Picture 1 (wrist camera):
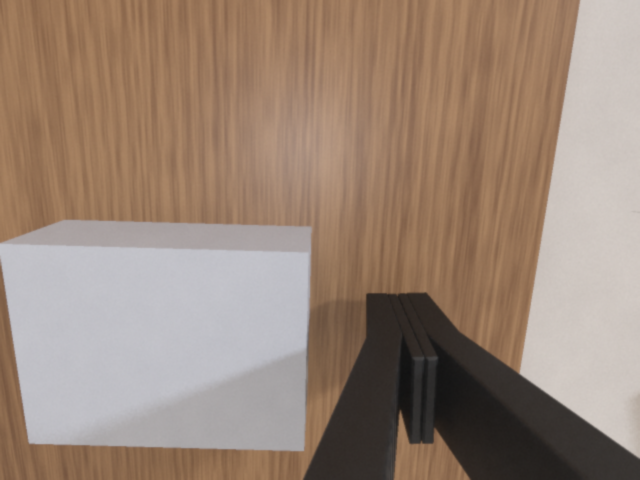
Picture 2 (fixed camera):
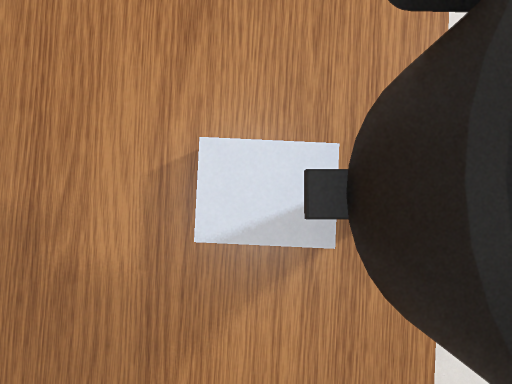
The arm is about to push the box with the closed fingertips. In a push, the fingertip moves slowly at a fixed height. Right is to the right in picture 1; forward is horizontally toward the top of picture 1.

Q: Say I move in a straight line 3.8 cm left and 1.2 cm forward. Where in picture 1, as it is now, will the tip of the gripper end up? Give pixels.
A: (260, 285)

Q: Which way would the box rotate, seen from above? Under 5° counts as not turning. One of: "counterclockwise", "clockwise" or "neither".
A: counterclockwise

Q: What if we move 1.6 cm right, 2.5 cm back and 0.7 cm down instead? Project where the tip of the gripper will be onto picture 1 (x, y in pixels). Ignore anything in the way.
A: (439, 393)

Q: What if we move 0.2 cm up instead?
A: (397, 329)

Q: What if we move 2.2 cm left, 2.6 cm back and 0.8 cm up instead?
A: (316, 423)
